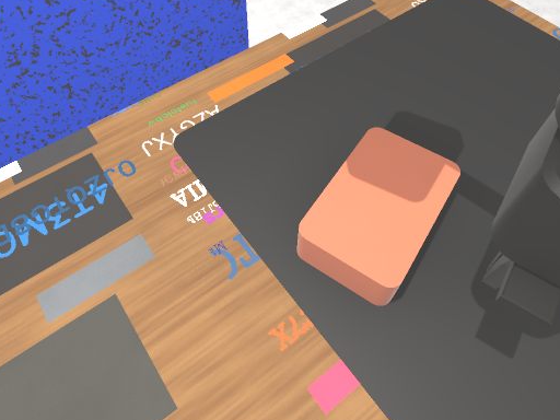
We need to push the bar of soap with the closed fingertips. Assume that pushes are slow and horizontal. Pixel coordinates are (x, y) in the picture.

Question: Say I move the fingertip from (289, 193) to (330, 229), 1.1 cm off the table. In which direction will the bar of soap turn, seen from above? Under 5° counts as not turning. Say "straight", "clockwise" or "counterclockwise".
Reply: counterclockwise
